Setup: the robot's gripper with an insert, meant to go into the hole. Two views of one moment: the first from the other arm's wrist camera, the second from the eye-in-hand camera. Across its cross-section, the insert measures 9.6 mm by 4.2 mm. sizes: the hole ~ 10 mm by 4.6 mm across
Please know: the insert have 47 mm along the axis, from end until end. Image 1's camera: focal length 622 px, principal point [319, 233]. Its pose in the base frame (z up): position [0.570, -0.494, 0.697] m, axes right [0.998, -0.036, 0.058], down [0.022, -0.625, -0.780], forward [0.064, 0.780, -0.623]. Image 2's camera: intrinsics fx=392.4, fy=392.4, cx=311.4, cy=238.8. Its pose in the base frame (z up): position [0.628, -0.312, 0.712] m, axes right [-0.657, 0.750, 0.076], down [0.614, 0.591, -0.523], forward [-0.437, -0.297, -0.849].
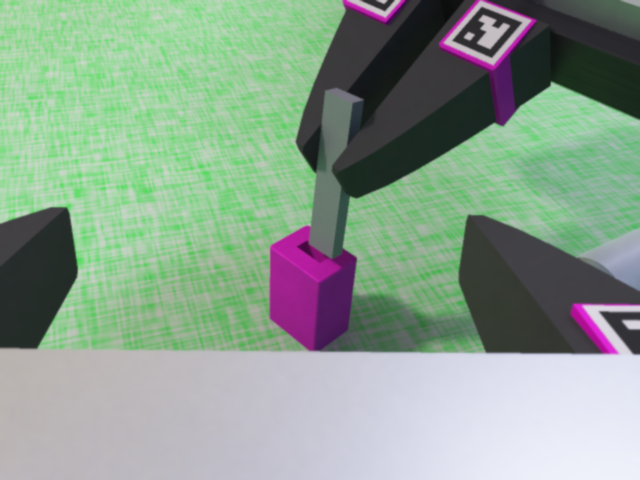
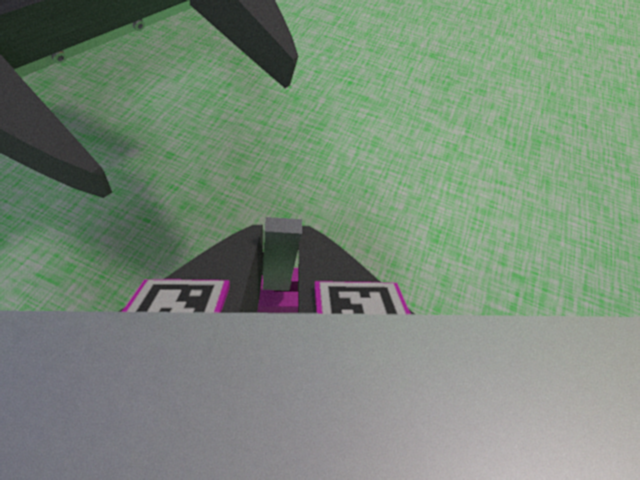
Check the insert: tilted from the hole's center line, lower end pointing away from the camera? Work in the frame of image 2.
yes
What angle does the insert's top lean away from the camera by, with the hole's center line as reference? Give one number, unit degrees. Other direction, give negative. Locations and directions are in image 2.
-6
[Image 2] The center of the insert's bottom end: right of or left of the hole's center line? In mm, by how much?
left, 3.9 mm
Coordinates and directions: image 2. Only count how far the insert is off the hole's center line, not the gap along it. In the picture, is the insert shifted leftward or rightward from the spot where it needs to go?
It's shifted leftward.
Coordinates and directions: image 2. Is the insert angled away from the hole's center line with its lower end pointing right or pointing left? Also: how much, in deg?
left, 3°
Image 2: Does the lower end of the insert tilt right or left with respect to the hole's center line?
left
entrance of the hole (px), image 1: [313, 251]
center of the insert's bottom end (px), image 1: [325, 248]
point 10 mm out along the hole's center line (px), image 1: [315, 225]
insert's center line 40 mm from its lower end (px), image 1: [341, 121]
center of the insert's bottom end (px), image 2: [276, 284]
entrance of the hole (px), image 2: [286, 286]
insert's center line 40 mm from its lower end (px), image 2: [282, 236]
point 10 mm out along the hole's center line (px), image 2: [287, 274]
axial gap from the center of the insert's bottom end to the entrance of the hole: 3.1 mm
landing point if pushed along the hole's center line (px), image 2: [276, 288]
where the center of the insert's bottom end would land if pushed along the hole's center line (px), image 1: [324, 257]
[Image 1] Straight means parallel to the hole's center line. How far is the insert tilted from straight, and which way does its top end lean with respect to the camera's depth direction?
6 degrees, top end away from the camera
